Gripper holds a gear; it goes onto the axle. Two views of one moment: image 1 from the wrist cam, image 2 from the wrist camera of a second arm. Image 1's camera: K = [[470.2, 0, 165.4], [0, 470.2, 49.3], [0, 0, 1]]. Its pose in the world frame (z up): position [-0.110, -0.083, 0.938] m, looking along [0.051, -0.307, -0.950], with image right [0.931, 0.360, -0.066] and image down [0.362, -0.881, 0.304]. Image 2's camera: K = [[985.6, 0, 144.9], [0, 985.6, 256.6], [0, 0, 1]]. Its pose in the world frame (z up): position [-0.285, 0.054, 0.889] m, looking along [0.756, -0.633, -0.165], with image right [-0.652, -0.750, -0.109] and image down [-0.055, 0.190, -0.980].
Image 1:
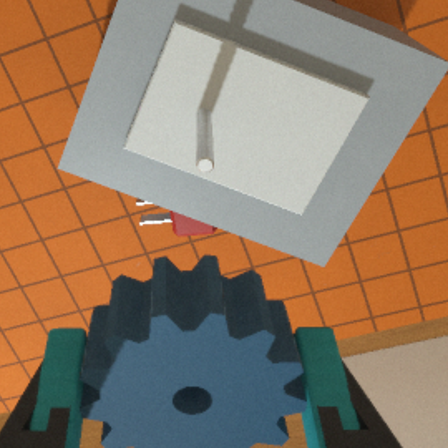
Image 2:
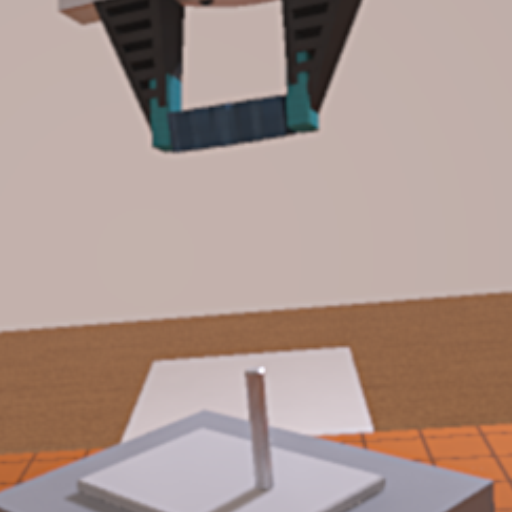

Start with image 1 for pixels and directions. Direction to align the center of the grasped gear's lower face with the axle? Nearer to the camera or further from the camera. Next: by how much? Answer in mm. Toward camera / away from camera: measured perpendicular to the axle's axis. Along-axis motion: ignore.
Further, 8.3 mm
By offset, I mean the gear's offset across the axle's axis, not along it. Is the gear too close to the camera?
Yes.
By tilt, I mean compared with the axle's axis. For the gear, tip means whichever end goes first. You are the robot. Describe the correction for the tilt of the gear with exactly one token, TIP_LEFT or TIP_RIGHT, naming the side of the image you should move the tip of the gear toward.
TIP_RIGHT
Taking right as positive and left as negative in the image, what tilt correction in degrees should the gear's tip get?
3°
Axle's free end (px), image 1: [205, 165]
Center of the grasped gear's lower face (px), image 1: [189, 334]
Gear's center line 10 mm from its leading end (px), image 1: [191, 388]
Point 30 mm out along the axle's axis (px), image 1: [206, 225]
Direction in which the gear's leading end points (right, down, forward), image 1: [0.01, -0.32, 0.95]
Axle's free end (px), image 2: [253, 368]
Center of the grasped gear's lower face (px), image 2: [234, 144]
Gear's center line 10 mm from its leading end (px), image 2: [229, 109]
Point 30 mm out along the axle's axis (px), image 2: [245, 275]
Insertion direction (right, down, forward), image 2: [0.11, 0.98, 0.16]
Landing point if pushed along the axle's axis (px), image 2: [256, 377]
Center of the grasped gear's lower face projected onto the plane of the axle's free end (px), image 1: [193, 143]
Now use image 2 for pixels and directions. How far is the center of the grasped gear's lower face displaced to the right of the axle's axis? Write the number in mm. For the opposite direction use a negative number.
0.5
